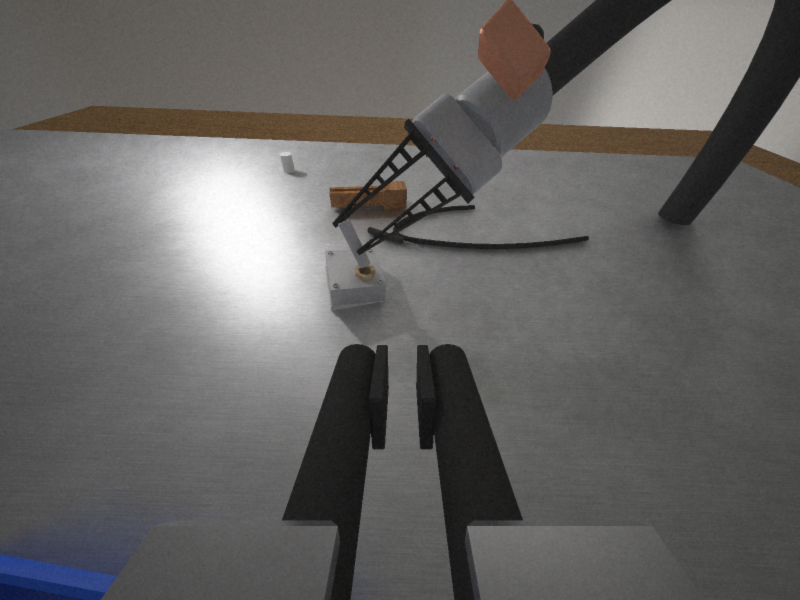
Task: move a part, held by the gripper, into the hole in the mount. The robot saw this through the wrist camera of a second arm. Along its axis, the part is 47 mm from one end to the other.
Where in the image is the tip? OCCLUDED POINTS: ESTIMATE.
(365, 265)

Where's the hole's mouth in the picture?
(365, 269)

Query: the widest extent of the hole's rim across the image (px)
12 px

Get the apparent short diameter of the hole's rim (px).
8 px

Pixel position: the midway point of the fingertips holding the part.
(345, 239)

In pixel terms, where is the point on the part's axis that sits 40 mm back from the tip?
(347, 228)

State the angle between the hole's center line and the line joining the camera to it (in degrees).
52 deg

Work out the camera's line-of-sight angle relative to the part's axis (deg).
75 deg

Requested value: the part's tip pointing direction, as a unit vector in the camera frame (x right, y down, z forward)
[0.38, 0.83, 0.42]

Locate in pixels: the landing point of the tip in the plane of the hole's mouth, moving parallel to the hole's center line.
(365, 268)

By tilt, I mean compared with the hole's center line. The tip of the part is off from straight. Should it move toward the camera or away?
away

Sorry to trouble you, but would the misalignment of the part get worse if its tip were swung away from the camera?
No

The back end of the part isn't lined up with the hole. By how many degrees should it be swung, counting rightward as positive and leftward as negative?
+27°

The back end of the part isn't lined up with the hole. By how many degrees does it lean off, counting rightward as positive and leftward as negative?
-27°

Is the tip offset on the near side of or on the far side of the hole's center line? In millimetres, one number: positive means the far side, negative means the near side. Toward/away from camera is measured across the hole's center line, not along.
2
